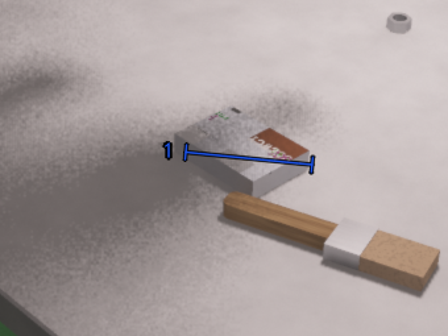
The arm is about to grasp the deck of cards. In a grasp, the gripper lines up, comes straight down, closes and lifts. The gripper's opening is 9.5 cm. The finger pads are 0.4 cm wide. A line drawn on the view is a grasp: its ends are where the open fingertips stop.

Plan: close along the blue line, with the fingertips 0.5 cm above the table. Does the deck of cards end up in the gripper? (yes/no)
no
